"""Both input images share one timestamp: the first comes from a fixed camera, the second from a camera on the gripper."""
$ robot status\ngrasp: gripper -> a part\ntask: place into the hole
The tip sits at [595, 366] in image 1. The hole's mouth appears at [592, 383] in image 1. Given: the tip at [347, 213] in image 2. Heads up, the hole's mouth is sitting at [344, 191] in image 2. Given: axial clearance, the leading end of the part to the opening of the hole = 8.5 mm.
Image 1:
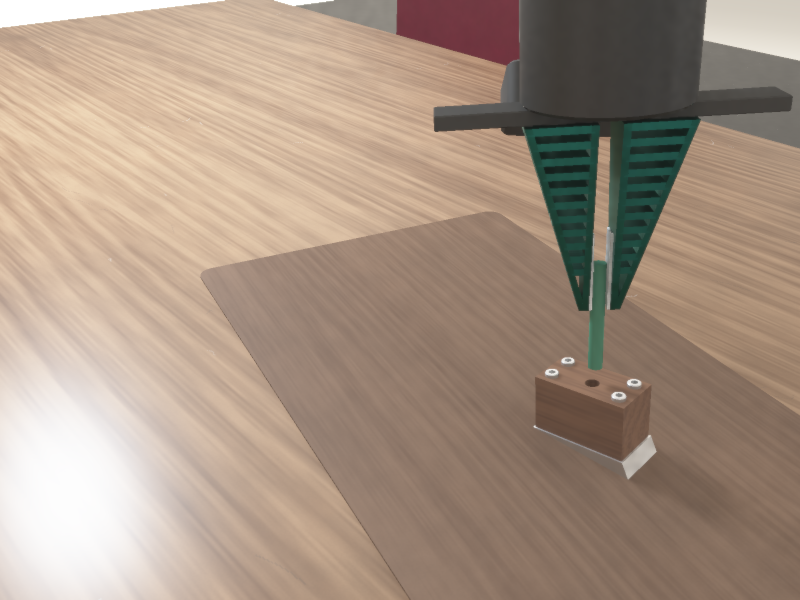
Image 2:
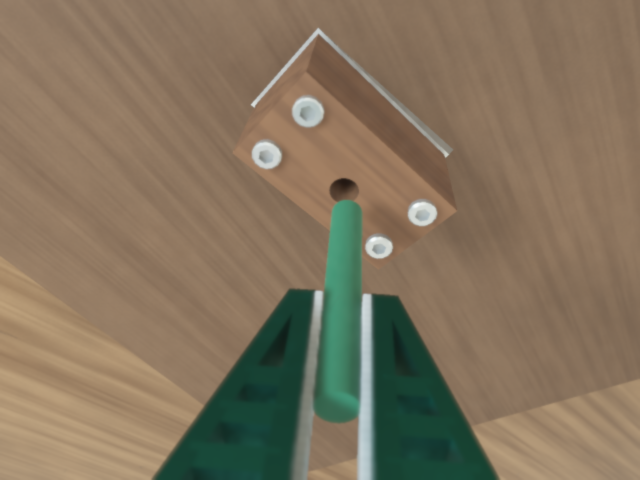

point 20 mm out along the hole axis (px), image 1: [593, 343]
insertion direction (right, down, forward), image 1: [0.08, 0.90, 0.42]
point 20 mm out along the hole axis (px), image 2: [339, 244]
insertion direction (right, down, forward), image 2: [0.08, -0.59, 0.80]
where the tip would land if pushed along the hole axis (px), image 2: [348, 192]
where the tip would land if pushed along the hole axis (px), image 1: [594, 383]
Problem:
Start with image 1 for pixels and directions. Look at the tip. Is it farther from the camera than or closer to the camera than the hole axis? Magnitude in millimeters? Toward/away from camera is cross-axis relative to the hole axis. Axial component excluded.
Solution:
0.0 mm
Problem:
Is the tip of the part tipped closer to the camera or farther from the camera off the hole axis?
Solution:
closer
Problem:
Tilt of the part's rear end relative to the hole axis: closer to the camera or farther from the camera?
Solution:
farther
